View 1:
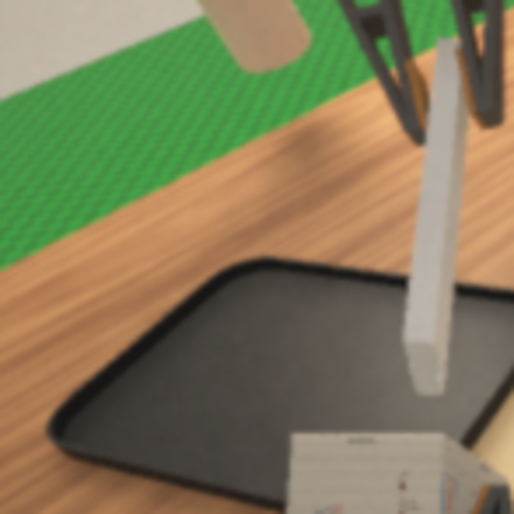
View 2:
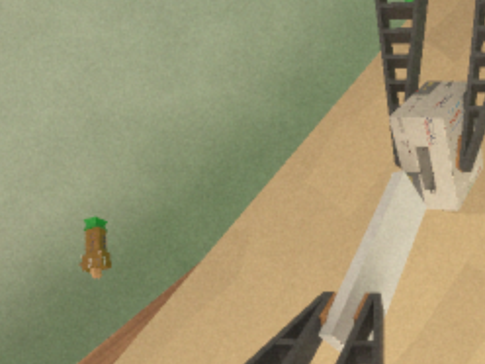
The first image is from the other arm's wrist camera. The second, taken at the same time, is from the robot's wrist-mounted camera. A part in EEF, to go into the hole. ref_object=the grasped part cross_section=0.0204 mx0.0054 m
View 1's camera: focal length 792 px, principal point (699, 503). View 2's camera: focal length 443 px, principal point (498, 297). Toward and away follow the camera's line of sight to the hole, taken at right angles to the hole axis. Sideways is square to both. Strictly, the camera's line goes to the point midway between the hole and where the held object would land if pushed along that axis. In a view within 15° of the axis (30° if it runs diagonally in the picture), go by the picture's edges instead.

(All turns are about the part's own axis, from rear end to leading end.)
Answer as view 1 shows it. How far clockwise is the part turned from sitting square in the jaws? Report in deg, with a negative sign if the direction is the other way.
19.0
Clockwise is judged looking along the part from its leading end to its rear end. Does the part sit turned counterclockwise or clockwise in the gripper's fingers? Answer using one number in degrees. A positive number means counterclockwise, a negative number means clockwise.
-19.0
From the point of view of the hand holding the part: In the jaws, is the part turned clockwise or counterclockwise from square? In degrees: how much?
counterclockwise, 19.0 degrees
